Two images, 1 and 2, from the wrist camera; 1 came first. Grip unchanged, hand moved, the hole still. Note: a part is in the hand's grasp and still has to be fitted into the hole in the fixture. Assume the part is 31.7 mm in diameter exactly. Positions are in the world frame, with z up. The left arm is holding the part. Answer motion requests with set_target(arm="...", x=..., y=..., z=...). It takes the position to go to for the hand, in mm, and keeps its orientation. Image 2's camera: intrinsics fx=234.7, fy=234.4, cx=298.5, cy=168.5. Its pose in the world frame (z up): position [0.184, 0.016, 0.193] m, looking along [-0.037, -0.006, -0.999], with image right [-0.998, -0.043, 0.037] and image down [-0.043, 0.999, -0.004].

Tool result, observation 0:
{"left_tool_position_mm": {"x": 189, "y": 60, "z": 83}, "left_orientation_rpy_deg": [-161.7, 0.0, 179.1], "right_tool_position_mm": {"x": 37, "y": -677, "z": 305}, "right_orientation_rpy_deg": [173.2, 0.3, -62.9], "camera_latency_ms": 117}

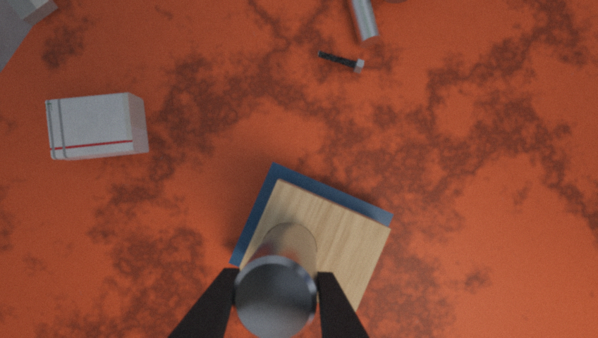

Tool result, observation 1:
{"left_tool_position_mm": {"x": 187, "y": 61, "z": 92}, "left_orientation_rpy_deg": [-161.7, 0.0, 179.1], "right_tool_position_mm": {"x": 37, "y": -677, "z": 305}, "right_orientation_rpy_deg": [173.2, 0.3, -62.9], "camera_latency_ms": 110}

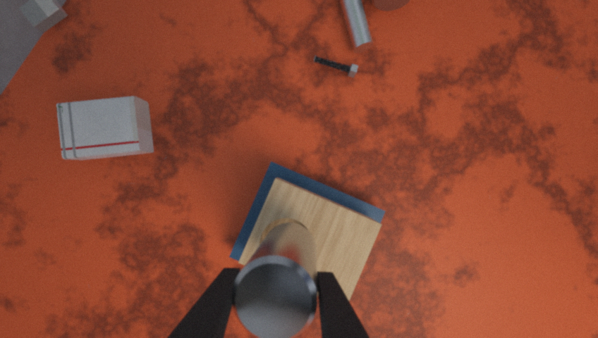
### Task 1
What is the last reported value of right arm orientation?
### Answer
[173.2, 0.3, -62.9]
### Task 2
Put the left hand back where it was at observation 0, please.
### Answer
set_target(arm="left", x=189, y=60, z=83)
